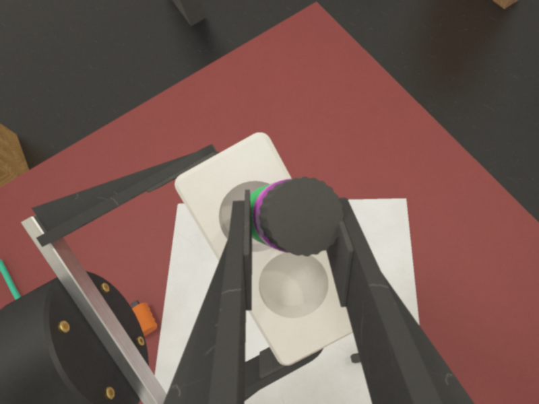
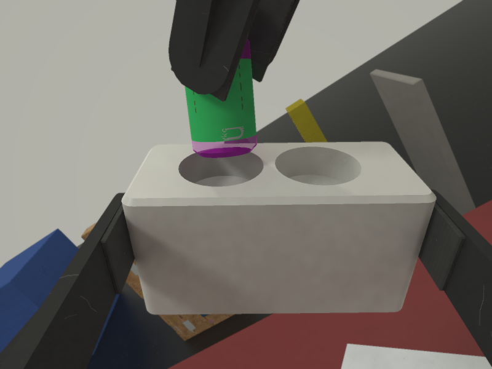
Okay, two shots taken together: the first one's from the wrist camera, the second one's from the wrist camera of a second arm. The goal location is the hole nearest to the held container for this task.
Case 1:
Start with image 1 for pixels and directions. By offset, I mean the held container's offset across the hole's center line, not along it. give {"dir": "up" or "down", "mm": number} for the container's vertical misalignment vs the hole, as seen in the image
{"dir": "up", "mm": 1.3}
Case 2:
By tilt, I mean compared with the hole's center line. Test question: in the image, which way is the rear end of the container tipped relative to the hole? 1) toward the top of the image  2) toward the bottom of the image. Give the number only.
1
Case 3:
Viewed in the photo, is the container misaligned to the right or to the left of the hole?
Right
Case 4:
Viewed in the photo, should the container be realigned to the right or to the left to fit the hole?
Left
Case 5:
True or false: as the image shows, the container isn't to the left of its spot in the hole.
True
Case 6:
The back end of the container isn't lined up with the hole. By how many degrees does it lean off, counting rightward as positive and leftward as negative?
+10°
